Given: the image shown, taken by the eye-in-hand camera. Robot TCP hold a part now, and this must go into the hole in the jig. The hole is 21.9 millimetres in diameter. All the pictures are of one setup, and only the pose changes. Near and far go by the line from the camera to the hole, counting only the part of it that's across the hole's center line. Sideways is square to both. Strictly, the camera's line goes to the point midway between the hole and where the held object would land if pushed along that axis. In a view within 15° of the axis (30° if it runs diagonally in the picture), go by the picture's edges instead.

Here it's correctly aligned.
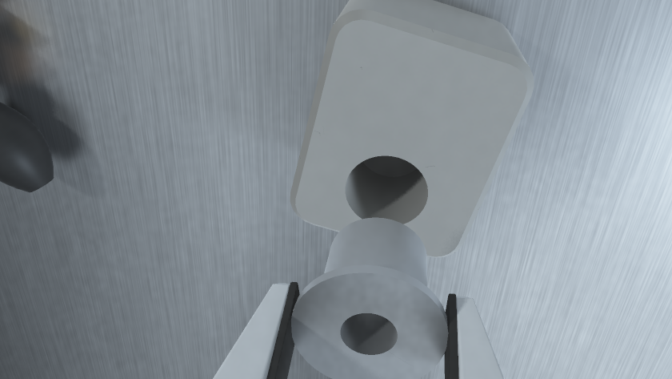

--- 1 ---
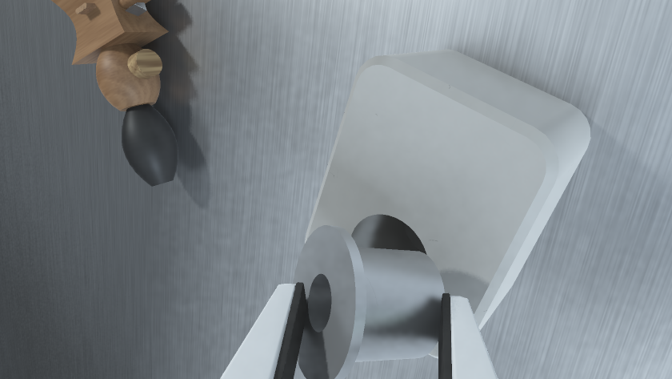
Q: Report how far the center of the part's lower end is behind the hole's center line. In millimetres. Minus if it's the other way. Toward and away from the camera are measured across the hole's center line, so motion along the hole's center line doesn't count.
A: -7.7
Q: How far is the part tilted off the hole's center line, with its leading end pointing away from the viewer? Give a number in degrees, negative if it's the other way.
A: -10

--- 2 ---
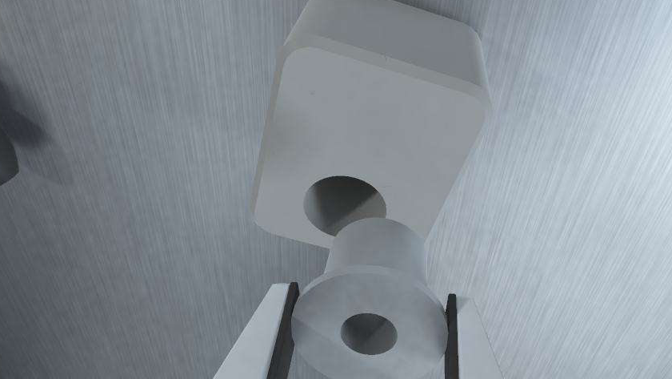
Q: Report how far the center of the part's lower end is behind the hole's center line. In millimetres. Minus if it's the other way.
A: -8.0
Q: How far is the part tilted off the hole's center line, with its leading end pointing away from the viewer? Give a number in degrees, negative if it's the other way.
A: 8

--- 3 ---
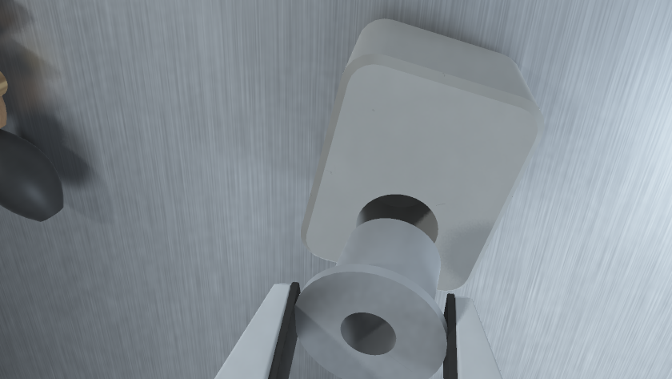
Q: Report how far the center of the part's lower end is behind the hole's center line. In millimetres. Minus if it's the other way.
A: -9.1
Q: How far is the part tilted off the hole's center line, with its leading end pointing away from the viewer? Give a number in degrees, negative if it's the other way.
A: -1
